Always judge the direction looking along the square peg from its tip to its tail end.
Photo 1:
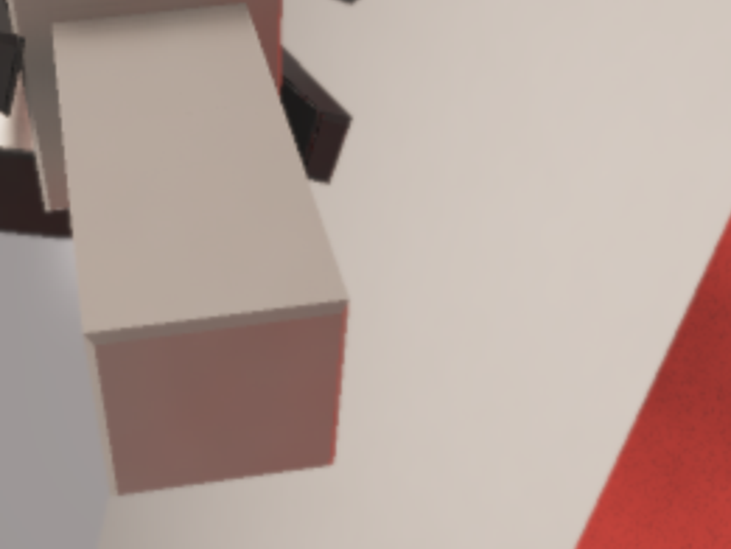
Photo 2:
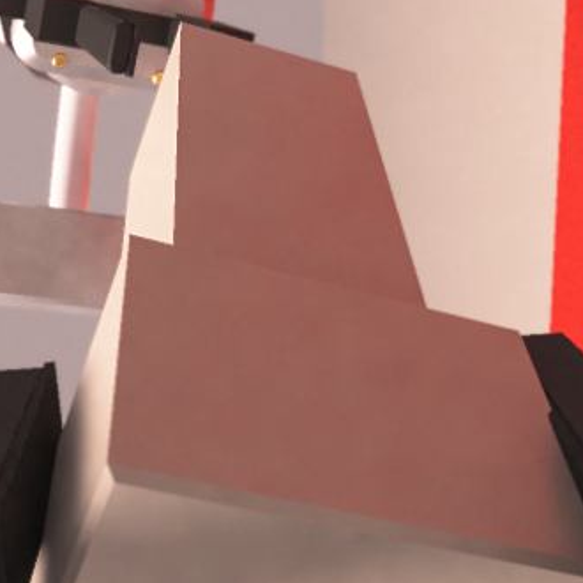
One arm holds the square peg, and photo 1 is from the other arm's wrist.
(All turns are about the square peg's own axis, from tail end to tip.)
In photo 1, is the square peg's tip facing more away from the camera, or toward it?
Toward

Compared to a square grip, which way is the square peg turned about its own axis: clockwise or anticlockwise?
Anticlockwise

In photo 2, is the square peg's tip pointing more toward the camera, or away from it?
Away
